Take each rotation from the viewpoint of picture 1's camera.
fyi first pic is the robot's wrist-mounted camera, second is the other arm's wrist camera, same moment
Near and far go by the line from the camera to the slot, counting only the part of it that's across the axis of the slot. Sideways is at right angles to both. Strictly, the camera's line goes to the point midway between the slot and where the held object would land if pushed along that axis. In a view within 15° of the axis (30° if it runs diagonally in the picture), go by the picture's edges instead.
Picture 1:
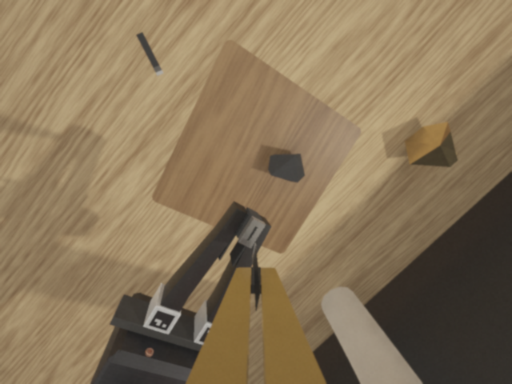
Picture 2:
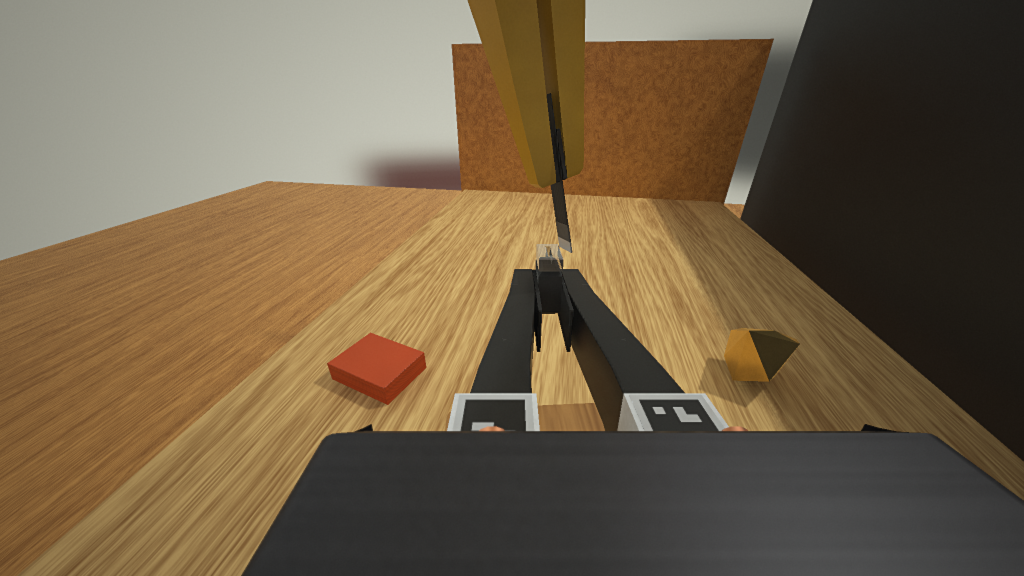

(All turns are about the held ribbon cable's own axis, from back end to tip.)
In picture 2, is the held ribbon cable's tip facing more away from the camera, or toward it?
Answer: away
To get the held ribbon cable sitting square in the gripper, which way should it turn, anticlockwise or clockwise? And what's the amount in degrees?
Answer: 11° anticlockwise
